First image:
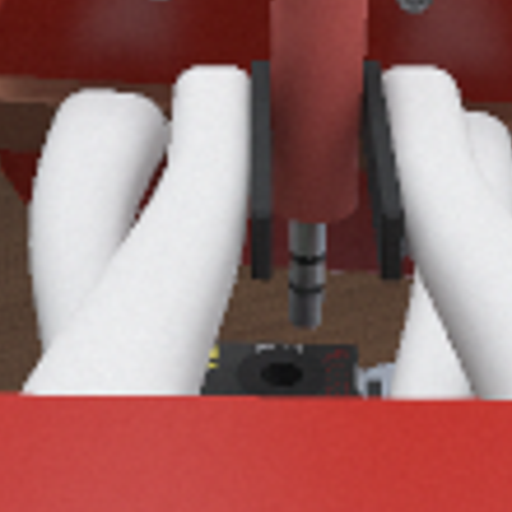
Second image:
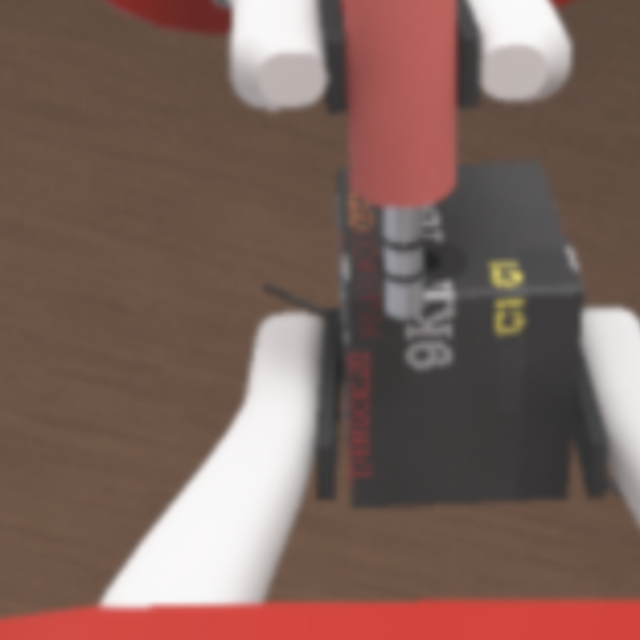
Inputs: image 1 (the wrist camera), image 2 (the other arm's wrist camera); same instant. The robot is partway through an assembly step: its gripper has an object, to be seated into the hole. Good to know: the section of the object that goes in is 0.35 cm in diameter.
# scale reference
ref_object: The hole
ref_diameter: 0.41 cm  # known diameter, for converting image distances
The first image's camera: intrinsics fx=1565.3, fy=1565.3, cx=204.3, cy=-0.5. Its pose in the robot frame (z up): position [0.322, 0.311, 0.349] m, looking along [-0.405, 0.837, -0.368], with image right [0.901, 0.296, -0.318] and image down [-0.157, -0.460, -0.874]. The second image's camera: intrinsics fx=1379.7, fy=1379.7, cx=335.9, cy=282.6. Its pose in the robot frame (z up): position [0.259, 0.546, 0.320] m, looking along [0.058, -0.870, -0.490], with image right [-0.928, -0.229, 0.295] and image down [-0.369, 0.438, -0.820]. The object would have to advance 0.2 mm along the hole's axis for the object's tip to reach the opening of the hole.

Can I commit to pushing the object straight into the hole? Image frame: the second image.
Not yet. Swing the object's rear end 2 deg away from the viewer, pivoting on its tip. Shift the object 1.6 mm to the right and 9.0 mm away from the viewer. Then guide it straight in.
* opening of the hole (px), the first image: (281, 374)
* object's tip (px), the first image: (304, 322)
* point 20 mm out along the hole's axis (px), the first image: (286, 196)
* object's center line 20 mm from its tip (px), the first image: (313, 147)
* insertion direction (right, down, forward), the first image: [0.00, 0.93, 0.38]
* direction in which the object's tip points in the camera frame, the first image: [-0.02, 0.94, 0.35]
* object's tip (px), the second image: (404, 311)
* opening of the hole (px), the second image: (422, 261)
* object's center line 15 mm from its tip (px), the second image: (402, 170)
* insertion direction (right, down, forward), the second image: [0.03, 0.84, 0.54]
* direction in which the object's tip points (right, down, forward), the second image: [0.04, 0.82, 0.57]
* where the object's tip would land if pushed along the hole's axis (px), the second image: (404, 313)
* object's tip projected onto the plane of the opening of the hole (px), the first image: (304, 324)
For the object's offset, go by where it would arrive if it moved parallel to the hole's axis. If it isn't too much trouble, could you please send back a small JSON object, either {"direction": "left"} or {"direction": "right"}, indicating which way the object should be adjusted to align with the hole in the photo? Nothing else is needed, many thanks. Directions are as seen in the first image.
{"direction": "left"}
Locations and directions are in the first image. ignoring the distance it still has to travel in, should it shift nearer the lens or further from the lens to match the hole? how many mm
nearer the lens, 8.9 mm
